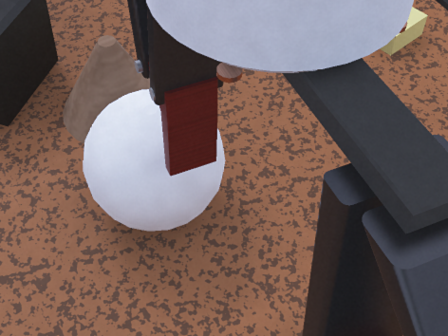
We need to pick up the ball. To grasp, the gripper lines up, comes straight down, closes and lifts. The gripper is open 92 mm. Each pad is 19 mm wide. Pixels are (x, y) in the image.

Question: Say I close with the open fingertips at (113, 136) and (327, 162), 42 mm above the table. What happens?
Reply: A finger hits the ball on the way in.
